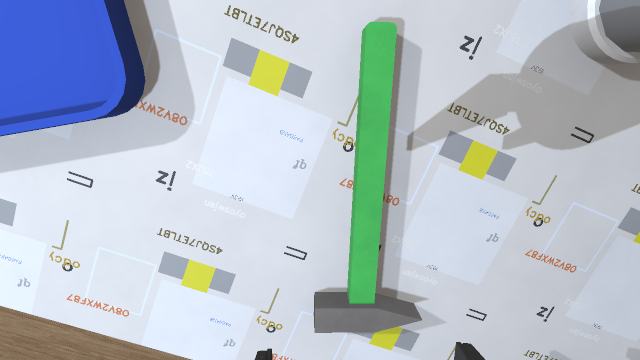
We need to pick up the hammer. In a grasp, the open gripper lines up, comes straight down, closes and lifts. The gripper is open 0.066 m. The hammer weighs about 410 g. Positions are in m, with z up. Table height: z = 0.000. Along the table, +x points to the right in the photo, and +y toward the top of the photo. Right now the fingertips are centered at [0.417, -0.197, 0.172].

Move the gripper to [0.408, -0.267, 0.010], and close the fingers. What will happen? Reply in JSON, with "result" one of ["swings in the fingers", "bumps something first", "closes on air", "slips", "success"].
{"result": "bumps something first"}

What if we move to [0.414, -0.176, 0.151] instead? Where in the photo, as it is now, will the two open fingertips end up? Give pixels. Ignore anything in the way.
[268, 275] and [430, 271]

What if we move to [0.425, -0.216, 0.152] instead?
[297, 357] and [446, 351]

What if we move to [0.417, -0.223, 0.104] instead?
[285, 304] and [398, 300]

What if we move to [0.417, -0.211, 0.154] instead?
[277, 354] and [432, 348]

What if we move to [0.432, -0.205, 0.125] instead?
[311, 298] and [440, 294]

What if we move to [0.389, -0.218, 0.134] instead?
[222, 334] and [358, 329]
